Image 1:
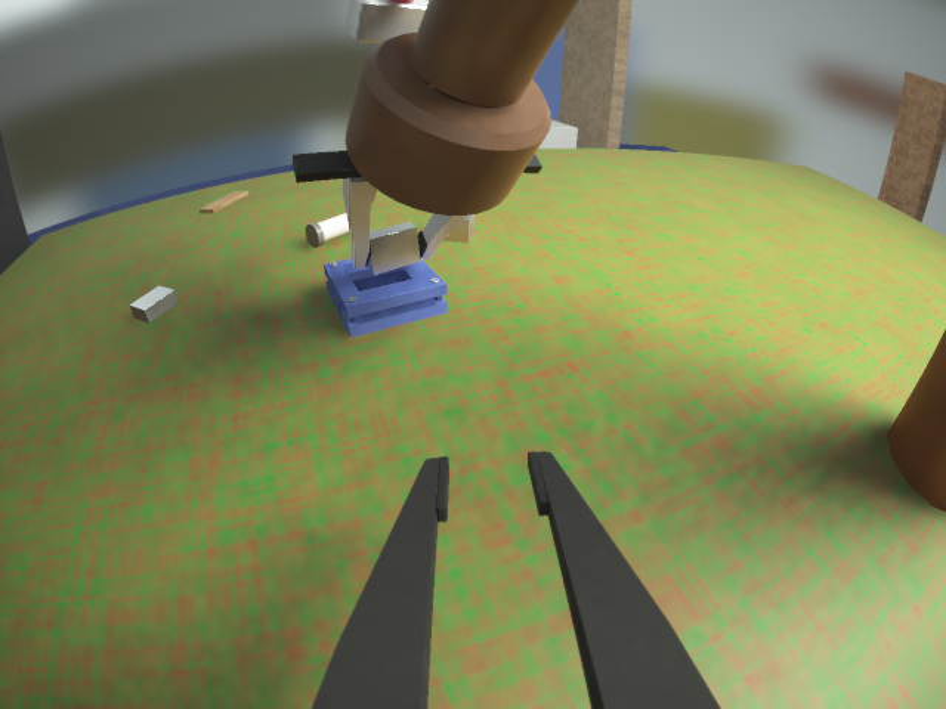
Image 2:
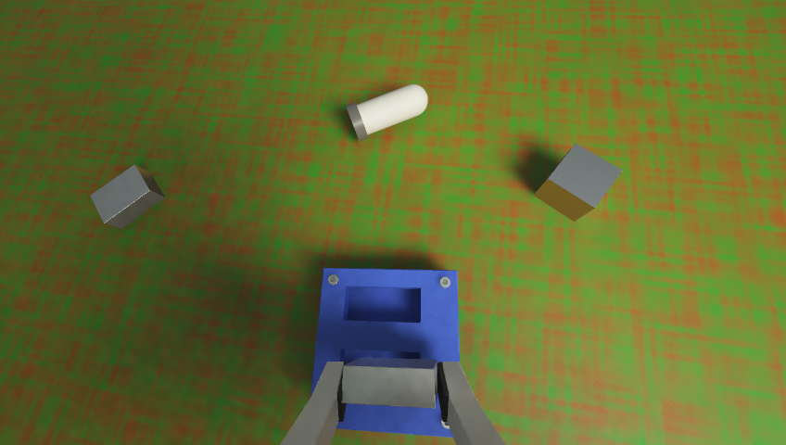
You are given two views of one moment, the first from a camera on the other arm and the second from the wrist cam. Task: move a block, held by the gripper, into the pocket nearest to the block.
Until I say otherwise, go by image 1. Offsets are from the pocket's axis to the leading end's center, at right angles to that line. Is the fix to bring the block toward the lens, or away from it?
Toward the lens, 2.6 mm.
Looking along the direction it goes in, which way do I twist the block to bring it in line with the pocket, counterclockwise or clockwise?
Twist it 2° clockwise.
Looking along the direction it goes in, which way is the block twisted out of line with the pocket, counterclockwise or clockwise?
It's twisted 2° counterclockwise out of line.
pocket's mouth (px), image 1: [382, 279]
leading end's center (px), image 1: [394, 265]
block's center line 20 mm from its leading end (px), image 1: [389, 234]
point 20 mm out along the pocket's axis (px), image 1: [379, 249]
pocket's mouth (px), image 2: [379, 370]
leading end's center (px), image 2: [398, 373]
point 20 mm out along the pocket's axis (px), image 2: [371, 379]
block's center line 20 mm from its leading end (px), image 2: [388, 384]
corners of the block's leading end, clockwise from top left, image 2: [361, 357], [436, 359], [437, 391], [360, 387]
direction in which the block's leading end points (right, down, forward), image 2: [0.17, 0.29, 0.94]
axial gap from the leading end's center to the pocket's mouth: 7.9 mm
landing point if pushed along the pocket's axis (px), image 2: [399, 370]
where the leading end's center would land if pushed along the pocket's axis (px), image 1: [395, 276]
